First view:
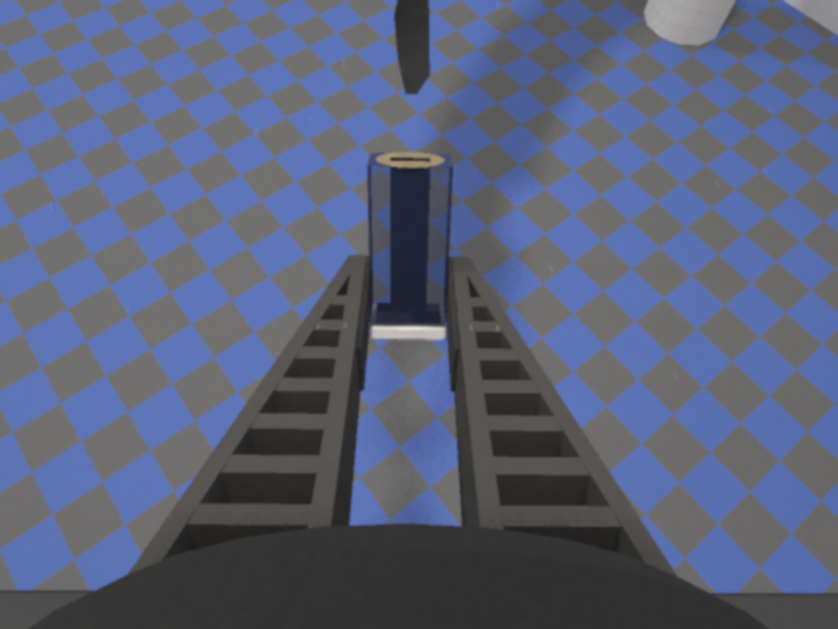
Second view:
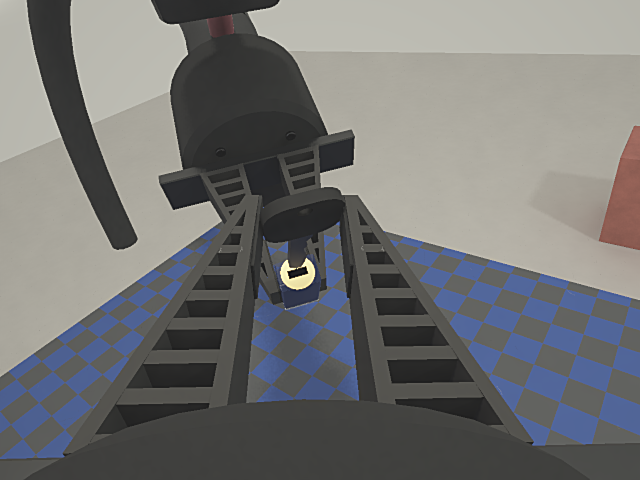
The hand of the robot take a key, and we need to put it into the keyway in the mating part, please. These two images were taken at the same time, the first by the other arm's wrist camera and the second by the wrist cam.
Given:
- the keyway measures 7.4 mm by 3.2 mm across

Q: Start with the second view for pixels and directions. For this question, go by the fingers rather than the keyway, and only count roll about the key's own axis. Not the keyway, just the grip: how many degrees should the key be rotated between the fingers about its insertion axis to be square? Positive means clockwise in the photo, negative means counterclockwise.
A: 16.6°

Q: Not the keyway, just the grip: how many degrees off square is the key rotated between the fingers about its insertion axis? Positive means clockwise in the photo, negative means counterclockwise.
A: -16.6°

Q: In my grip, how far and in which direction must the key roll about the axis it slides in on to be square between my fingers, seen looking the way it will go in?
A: 16.6° clockwise

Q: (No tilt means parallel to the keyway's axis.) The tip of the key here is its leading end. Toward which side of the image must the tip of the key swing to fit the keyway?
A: Right
